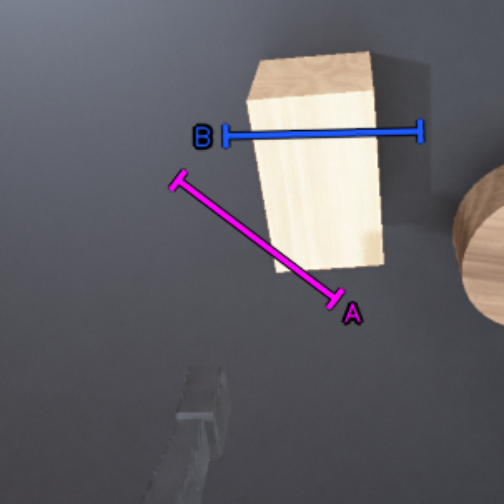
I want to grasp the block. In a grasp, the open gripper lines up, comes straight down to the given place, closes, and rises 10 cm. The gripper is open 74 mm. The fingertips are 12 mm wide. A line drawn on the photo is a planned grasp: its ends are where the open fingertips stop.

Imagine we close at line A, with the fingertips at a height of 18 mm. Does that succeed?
No.
